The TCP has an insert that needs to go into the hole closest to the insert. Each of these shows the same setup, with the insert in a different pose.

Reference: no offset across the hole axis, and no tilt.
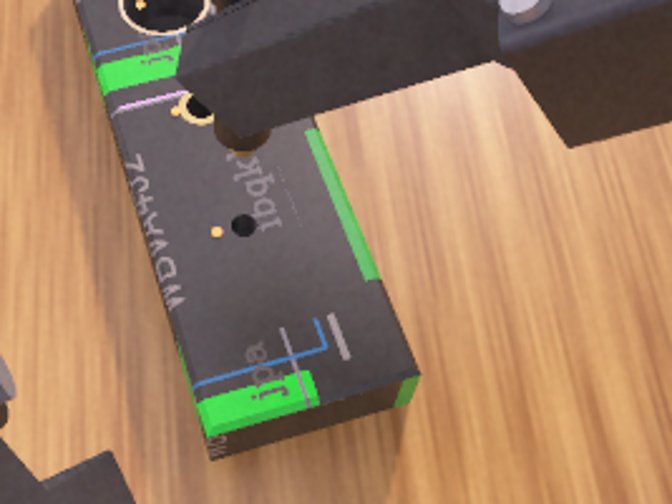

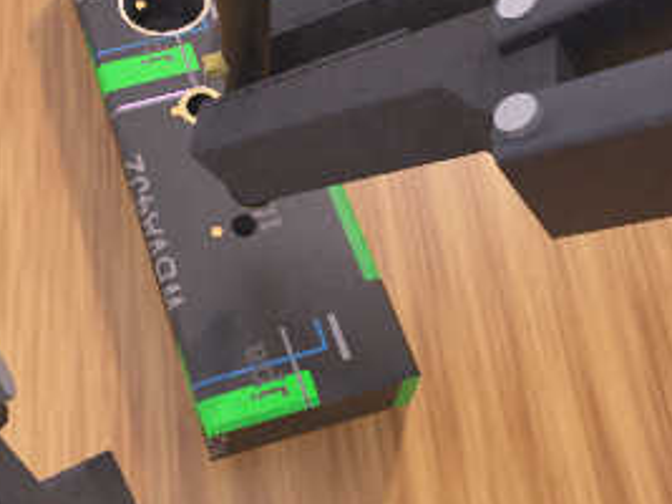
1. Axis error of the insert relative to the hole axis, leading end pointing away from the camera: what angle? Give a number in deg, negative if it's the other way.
2
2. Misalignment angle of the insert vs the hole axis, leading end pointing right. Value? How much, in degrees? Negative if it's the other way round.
2
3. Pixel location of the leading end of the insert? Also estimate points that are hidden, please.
(255, 201)
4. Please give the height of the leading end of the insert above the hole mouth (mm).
12 mm

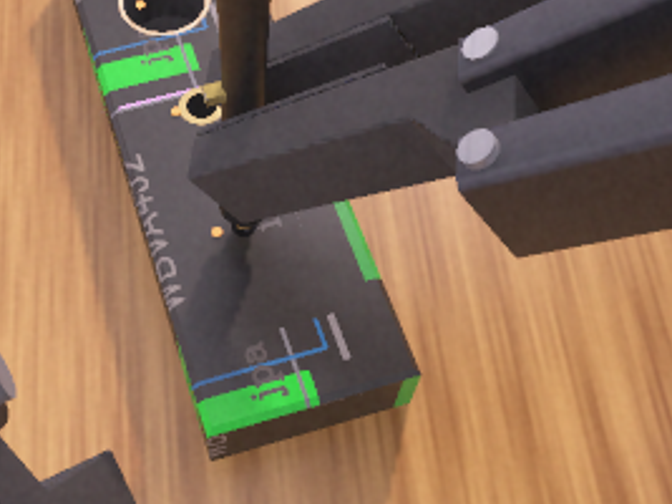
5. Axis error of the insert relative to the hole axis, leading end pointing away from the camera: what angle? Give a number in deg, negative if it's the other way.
0
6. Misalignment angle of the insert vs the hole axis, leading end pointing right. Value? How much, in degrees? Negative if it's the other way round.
0
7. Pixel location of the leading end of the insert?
(244, 221)
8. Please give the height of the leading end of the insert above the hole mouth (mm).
2 mm

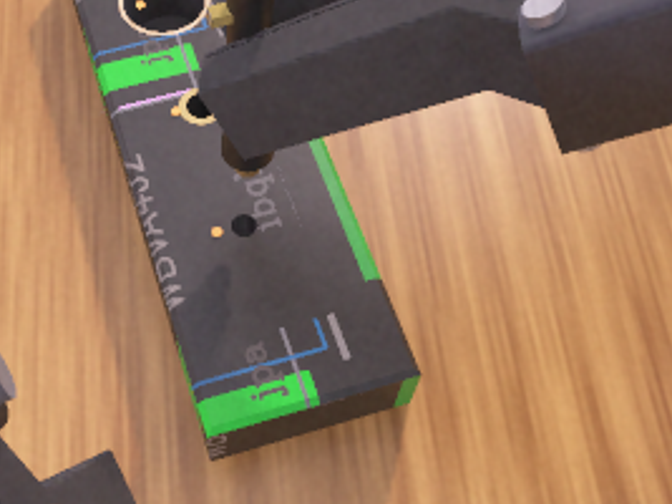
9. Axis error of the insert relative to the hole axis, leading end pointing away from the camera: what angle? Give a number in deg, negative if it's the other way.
-2
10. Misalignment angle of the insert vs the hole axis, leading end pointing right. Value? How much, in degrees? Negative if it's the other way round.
-1
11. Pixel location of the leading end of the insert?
(247, 170)
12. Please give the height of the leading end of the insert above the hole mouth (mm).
11 mm

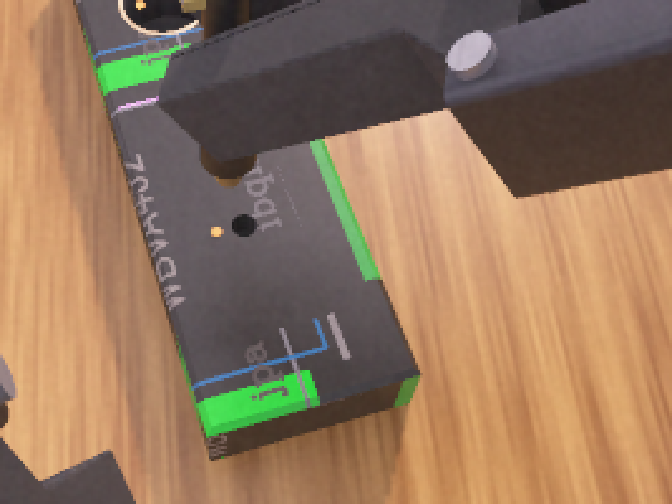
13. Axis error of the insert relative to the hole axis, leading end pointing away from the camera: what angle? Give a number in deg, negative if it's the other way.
-5
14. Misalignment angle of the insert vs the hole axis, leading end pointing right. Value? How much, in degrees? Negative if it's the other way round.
-1
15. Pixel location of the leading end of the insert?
(228, 179)
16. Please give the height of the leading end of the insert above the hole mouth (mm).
19 mm
